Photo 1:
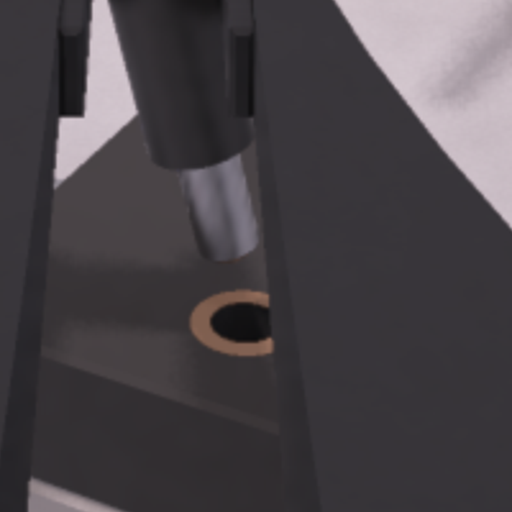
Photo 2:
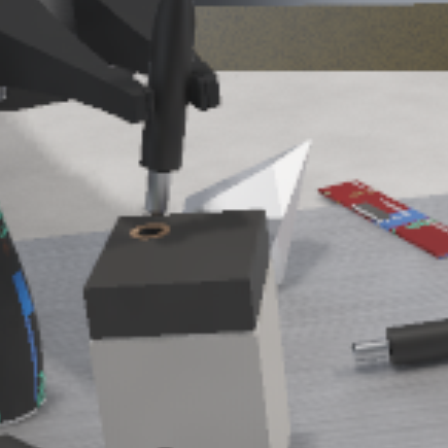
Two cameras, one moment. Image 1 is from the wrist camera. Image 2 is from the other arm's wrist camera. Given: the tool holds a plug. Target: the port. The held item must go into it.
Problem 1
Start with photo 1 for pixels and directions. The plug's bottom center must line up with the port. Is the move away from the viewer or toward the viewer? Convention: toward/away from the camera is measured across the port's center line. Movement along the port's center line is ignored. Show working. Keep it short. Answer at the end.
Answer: Photo 1: bottom at (230,250), port at (244,322)
Photo 2: bottom at (155,212), port at (150,231)
Let g be the gap along the axis, d the offset away from photo 1's camera, and s the offset to the right in photo 1
s ≈ -1.3 mm
In photo 1 it looks 5.9 mm out along the axis: 0.83 g + 0.56 d = 5.9
In photo 2 it looks 4.2 mm out along the axis: 0.94 g - 0.34 d - 0.08 s = 4.2
Solving: g = 5.3 mm, d = 2.7 mm
=> Toward

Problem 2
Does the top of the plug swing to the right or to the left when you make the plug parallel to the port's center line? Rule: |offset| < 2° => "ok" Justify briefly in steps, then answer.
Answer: Bottom at (230,250)
20 mm back along its center line: (178,45)
If it were straight, that would be at (232,39)
The difference has a component of 54.5 px to the left
At about 11.87 px/mm, that's 54.5 / 11.87 = 4.6 mm
Its top leans asin(4.6 / 20) = 13° that way, so its bottom points to the right
=> Right

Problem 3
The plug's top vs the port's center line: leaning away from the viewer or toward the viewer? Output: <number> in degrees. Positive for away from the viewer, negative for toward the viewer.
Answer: -1
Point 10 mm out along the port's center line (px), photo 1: (246,219)
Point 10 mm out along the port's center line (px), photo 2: (144,191)
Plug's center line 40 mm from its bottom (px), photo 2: (172,40)
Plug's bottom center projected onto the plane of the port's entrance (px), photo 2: (158,233)
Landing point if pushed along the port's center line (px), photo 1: (230,304)

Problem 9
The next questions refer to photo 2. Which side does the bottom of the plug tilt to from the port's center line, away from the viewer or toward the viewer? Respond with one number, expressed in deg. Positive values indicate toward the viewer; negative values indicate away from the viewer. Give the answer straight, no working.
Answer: 4
